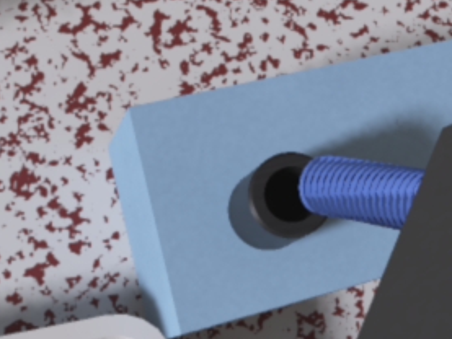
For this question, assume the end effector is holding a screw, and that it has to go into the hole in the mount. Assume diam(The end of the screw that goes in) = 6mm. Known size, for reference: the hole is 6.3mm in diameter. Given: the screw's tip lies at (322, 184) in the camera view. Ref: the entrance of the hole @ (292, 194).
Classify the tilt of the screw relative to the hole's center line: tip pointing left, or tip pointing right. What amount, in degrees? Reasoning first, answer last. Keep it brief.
Tip at (322, 184)
10 mm back along its center line: (388, 195)
If it were straight, that would be at (347, 168)
The difference has a component of 45.9 px right
At about 10.49 px/mm, that's 45.9 / 10.49 = 4.4 mm
Its tail end leans asin(4.4 / 10) = 26° that way, so its tip points left
So: Left, 26°
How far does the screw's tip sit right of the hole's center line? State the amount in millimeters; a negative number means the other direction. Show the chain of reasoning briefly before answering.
Tip at (322, 184), hole at (292, 194)
Gap along the axis ≈ 18.7 mm
Pushed straight in, it lands at (283, 208)
Its miss has a component of 8.0 px left
Scale that way ≈ 8.93 px/mm
Offset = 8.0 / 8.93 = 0.9 mm
So: -0.9
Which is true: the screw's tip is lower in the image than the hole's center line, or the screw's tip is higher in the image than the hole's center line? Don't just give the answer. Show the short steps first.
Tip at (322, 184), hole at (292, 194)
Gap along the axis ≈ 18.7 mm
Pushed straight in, it lands at (283, 208)
Its miss has a component of 14.6 px down in the image
Scale that way ≈ 8.97 px/mm
Offset = 14.6 / 8.97 = 1.6 mm
So: Lower
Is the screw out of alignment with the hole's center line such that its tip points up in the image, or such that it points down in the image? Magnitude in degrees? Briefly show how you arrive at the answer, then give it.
Tip at (322, 184)
10 mm back along its center line: (388, 195)
If it were straight, that would be at (347, 168)
The difference has a component of 22.7 px down in the image
At about 10.72 px/mm, that's 22.7 / 10.72 = 2.1 mm
Its tail end leans asin(2.1 / 10) = 12° that way, so its tip points up in the image
So: Up, 12°
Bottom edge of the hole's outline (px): (290, 222)
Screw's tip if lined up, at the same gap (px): (332, 168)
